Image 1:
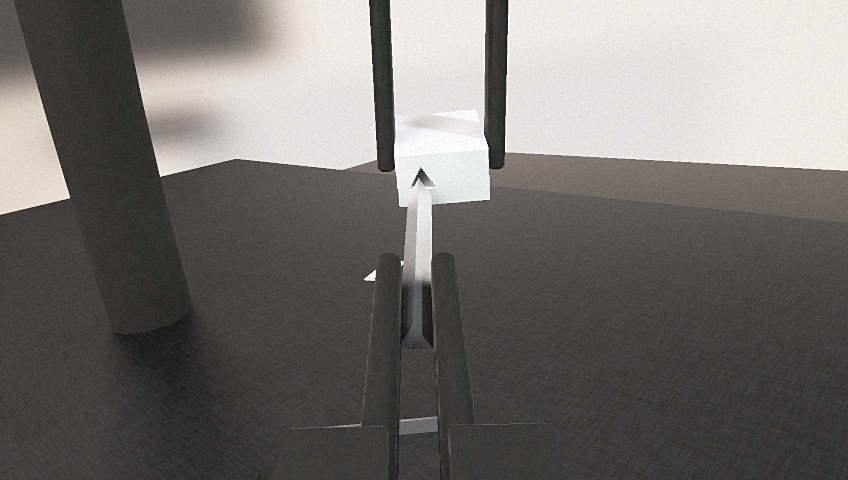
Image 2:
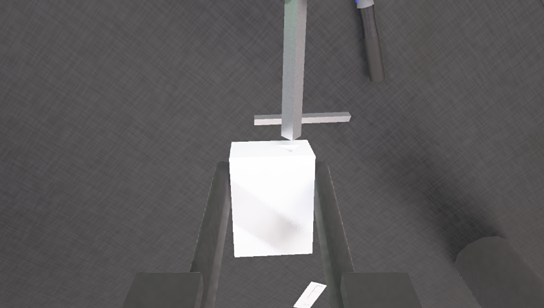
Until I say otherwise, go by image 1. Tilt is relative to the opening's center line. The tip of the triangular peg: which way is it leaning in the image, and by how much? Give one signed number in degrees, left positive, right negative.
-2°
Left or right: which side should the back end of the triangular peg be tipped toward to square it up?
Right
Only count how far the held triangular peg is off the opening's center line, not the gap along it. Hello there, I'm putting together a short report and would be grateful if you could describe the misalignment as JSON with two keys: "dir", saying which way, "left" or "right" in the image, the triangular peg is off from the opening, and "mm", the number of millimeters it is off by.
{"dir": "left", "mm": 1.0}
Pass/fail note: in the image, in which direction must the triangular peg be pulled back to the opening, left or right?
Right
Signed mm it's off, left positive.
1.0 mm
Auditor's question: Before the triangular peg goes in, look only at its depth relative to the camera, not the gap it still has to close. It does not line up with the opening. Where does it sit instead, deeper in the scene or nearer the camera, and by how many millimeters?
Deeper in the scene, 1.7 mm
